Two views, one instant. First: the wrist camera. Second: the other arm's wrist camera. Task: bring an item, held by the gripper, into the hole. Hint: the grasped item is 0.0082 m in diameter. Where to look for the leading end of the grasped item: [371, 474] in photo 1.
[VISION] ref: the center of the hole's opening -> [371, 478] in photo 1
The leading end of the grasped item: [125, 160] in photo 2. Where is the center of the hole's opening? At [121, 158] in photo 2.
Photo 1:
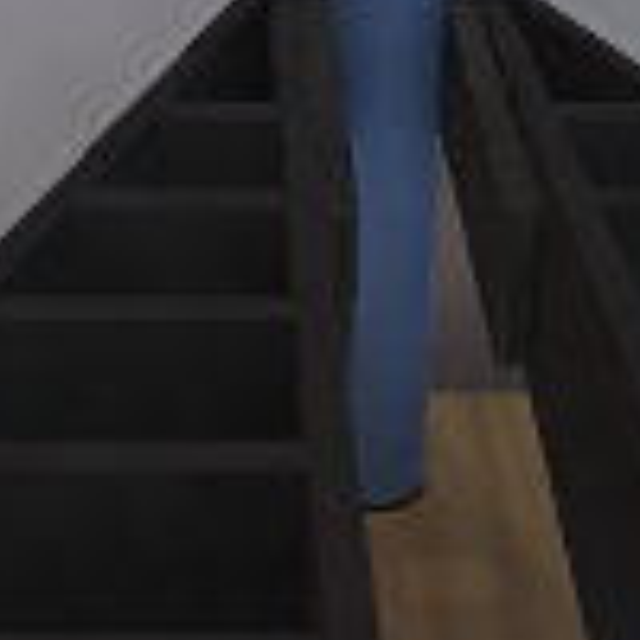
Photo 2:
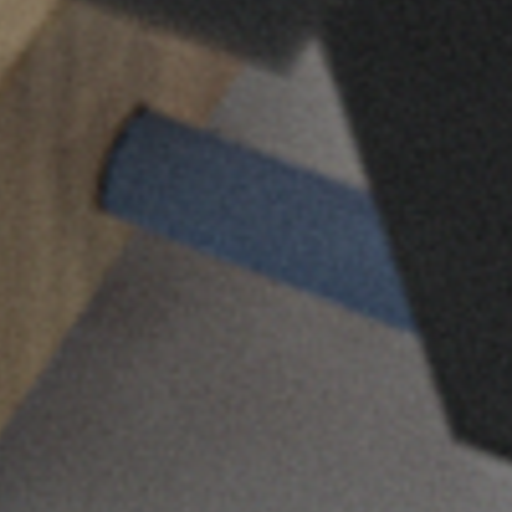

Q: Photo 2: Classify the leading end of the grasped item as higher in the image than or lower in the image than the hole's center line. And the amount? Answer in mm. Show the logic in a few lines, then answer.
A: Tip at [125, 160], hole at [121, 158]
Gap along the axis ≈ 0.3 mm
Pushed straight in, it lands at [121, 158]
Its miss has a component of 0.6 px toward the bottom of the picture
Scale that way ≈ 13.99 px/mm
Offset = 0.6 / 13.99 = 0.0 mm
=> 0.0 mm

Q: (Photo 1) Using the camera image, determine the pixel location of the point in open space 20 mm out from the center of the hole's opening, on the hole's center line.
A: [377, 249]

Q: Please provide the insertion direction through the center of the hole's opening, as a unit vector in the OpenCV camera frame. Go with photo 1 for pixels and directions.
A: [0.00, 0.96, 0.29]

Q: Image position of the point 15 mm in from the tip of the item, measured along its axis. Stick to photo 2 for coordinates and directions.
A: [316, 234]

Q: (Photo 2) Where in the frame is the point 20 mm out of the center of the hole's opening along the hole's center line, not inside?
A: [377, 265]

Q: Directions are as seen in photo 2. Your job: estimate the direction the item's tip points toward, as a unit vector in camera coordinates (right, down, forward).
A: [-0.86, -0.37, 0.34]

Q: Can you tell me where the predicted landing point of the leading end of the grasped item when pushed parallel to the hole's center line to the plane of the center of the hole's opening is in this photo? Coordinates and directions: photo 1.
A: [371, 478]
